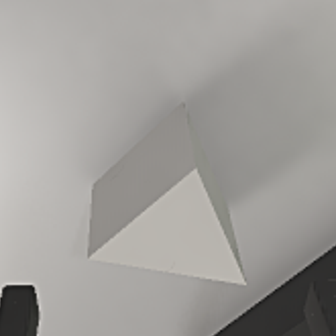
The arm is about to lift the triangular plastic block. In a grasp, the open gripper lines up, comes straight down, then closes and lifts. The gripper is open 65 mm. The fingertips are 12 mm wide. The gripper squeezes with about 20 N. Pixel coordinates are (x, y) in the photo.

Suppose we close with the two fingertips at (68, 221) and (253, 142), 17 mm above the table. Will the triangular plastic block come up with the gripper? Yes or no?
Yes
